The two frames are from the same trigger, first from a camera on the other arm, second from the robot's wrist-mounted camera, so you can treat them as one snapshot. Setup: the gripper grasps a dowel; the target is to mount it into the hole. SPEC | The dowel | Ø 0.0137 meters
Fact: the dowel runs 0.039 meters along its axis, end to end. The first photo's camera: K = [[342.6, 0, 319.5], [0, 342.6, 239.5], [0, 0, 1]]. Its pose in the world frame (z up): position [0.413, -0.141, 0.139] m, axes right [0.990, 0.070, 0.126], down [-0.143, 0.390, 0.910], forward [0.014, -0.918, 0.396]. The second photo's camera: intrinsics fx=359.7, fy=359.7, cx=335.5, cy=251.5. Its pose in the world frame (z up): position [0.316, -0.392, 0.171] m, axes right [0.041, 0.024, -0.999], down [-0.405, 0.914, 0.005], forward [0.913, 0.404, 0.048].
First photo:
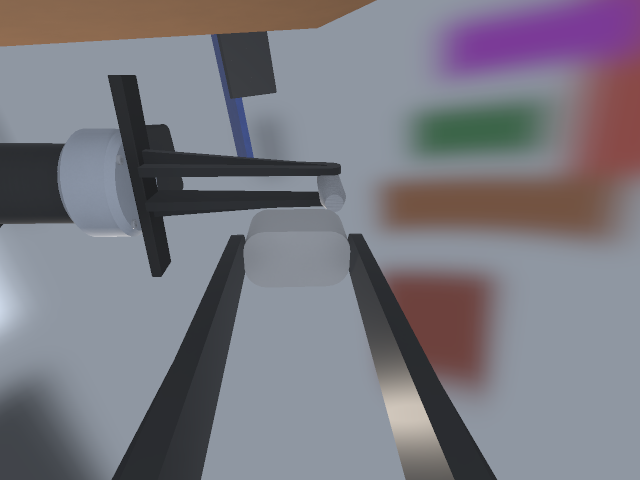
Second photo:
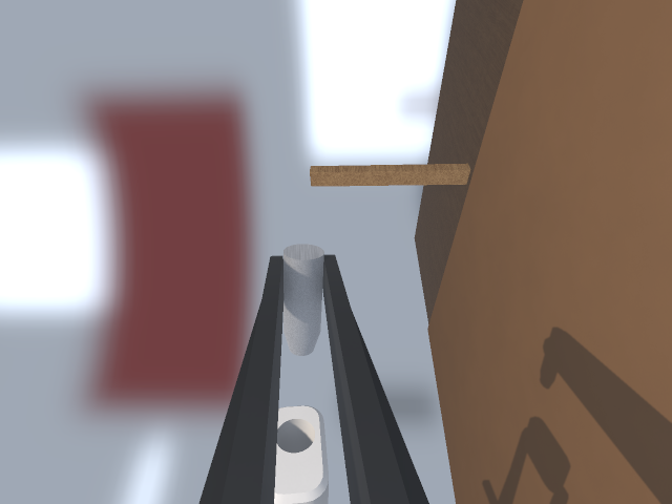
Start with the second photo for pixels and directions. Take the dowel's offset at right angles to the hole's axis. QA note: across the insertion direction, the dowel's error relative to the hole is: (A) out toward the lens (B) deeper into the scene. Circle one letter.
B

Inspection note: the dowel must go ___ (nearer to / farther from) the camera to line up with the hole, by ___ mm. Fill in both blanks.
Nearer to, 15.1 mm

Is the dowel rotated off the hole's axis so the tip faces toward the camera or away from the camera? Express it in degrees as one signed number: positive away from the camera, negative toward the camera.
-1

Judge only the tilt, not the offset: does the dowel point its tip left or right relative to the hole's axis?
Left

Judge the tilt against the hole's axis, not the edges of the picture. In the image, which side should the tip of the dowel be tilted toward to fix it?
Right

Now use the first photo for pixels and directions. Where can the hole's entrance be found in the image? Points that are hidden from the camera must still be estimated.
x=306, y=232

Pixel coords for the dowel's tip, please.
x=334, y=203

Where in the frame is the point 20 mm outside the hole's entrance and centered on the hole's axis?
x=304, y=214

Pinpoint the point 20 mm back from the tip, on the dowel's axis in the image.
x=330, y=190

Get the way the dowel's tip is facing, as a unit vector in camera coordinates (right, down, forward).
[0.06, 0.46, -0.88]

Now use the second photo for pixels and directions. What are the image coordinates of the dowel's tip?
x=301, y=347

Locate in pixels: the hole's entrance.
x=295, y=434

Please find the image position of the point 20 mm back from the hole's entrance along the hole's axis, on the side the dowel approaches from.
x=294, y=394

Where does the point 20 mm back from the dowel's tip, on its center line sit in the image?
x=302, y=301

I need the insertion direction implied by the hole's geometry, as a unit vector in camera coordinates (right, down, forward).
[-0.02, 0.91, 0.41]

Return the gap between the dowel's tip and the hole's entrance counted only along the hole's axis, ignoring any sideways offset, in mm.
27.6

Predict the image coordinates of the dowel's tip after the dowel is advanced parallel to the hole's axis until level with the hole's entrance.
x=303, y=402

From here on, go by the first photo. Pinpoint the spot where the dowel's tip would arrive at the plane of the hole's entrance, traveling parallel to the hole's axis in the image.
x=341, y=225
